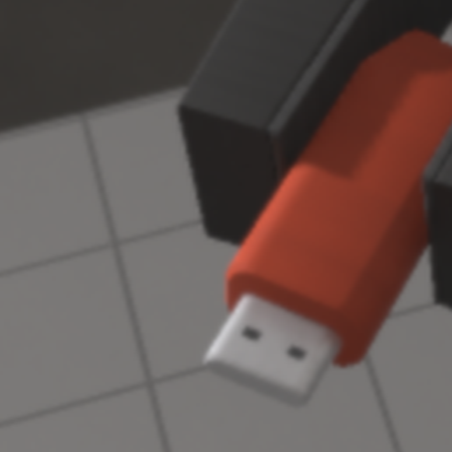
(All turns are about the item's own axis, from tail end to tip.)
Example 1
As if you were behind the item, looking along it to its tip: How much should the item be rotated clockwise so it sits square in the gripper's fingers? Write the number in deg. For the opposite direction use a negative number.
11
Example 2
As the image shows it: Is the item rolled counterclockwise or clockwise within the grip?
Clockwise
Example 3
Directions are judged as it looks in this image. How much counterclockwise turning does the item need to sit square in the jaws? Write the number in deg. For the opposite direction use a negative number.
11
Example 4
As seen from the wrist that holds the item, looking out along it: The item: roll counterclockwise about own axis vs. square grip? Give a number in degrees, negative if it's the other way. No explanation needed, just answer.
11
